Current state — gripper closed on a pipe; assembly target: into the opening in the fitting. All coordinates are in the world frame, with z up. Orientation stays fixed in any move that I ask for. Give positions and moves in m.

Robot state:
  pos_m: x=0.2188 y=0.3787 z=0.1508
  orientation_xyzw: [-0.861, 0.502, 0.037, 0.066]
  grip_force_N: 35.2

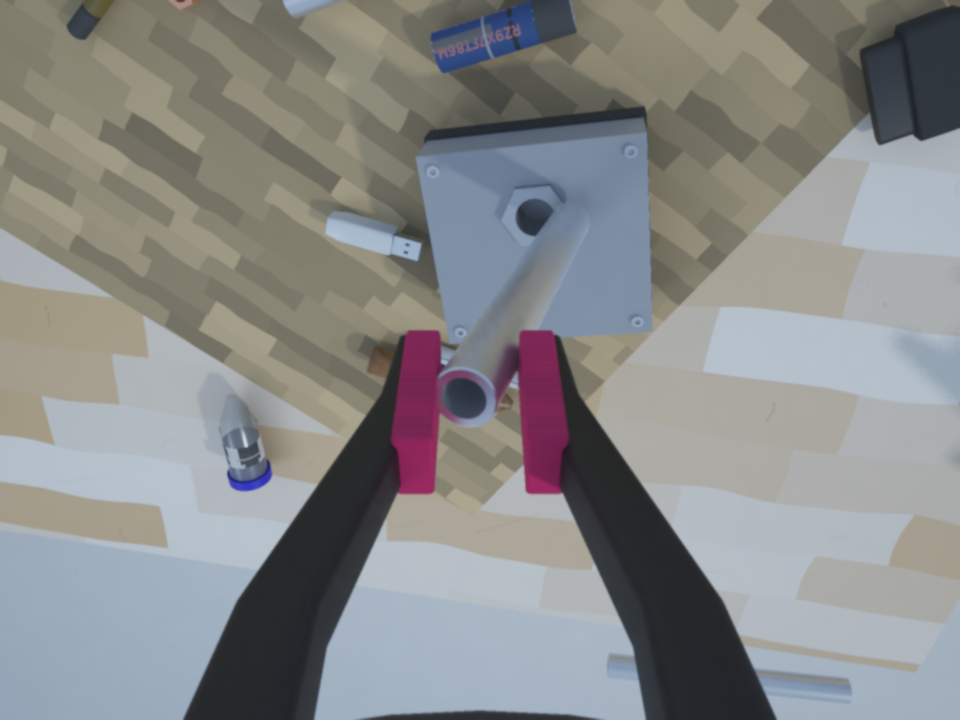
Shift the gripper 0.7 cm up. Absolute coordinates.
x=0.2188 y=0.3787 z=0.1578

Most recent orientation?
[-0.861, 0.502, 0.037, 0.066]
